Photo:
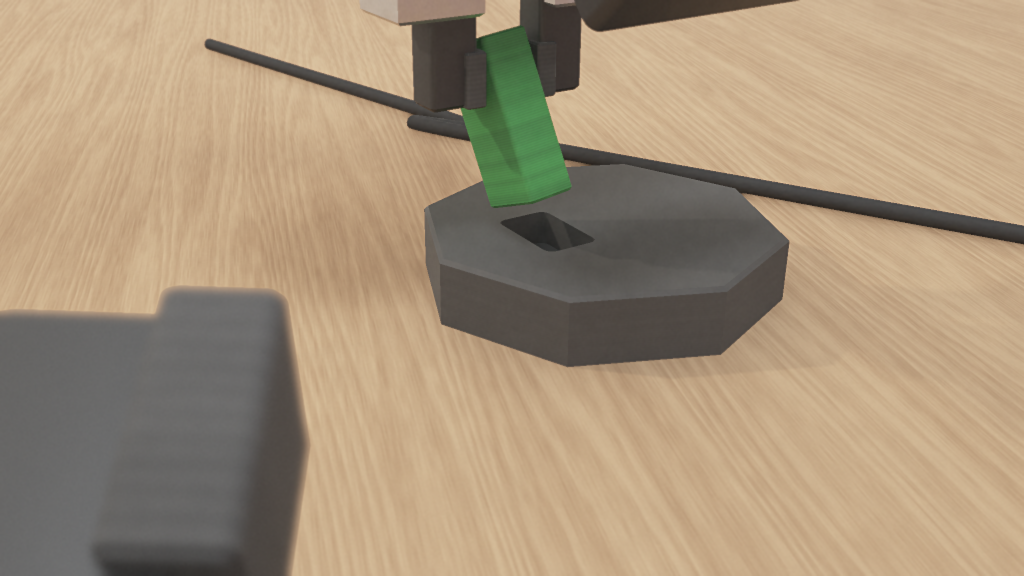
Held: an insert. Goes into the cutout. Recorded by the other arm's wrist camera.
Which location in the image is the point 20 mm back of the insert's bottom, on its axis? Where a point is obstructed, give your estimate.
(509, 127)

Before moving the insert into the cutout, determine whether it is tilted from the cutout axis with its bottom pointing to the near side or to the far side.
near side

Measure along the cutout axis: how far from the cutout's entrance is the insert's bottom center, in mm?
10.5 mm

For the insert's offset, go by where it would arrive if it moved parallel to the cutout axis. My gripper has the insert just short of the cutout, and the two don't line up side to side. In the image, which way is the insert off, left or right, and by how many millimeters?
Left, 4.4 mm

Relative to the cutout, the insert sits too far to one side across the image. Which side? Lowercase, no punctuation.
left

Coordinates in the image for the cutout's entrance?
(546, 230)

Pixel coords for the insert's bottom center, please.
(531, 199)

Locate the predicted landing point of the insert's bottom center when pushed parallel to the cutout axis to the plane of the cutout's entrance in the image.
(530, 235)

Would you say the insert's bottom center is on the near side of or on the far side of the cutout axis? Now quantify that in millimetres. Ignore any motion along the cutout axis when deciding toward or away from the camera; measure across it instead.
3.1 mm to the near side

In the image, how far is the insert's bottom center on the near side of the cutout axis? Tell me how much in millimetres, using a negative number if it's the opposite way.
3.1

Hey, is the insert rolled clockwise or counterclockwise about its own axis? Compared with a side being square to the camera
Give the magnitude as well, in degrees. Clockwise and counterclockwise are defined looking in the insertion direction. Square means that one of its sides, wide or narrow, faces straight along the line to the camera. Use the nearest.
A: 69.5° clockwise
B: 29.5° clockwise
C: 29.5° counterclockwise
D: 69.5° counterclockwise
C

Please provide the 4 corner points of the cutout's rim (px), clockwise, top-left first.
(496, 221), (544, 210), (598, 240), (548, 253)

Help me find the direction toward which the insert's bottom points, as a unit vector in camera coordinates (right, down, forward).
[0.29, 0.94, 0.17]

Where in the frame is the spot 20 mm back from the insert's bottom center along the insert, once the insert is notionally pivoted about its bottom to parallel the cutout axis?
(532, 127)

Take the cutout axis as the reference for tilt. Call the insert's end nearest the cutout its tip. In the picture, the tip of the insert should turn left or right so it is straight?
left

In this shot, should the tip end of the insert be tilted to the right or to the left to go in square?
It should be tilted to the left.
